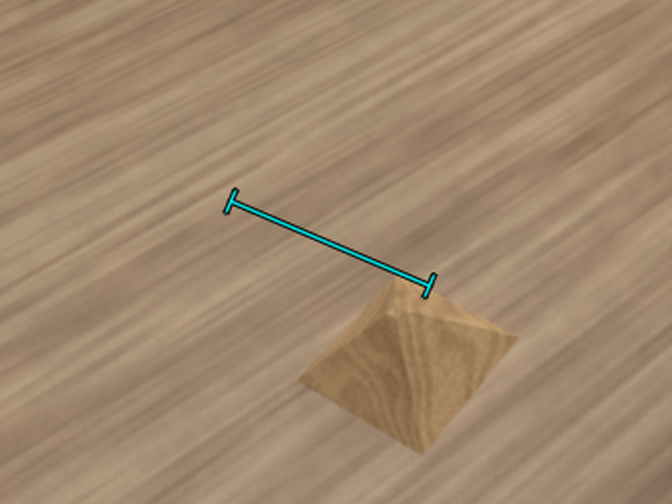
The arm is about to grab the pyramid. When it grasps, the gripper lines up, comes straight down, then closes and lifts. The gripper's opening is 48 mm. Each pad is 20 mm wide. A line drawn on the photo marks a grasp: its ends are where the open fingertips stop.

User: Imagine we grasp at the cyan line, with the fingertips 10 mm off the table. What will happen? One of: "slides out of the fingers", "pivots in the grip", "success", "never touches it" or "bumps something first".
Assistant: bumps something first
